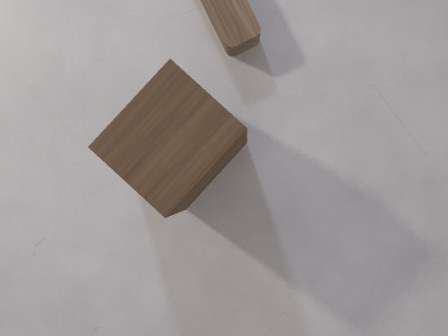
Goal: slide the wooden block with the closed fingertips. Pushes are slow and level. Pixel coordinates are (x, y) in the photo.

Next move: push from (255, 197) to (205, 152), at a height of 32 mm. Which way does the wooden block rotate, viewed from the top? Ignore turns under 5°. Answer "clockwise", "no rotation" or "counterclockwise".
counterclockwise
